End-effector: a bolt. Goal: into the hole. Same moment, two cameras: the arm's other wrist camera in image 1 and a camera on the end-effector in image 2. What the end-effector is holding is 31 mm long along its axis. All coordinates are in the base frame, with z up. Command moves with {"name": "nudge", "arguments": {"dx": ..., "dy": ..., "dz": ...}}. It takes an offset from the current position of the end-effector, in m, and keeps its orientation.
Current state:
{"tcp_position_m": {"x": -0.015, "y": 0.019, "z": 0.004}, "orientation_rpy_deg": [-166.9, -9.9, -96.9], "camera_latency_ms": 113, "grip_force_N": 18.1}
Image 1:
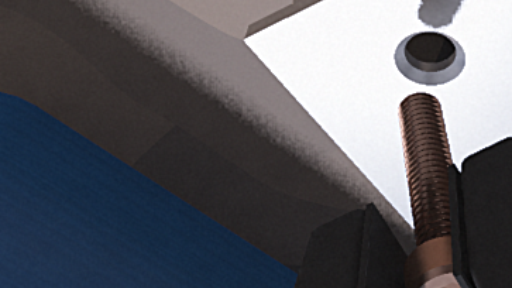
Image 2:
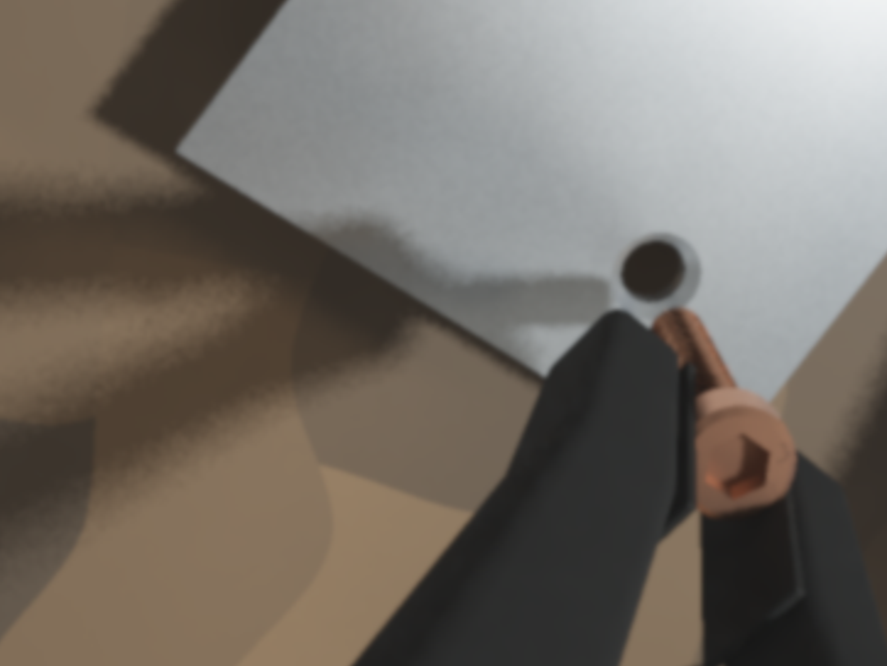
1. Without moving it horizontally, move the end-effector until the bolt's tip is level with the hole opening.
{"name": "nudge", "arguments": {"dx": 0.000, "dy": 0.000, "dz": -0.012}}
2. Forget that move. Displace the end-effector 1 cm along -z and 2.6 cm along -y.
{"name": "nudge", "arguments": {"dx": 0.000, "dy": -0.026, "dz": -0.010}}
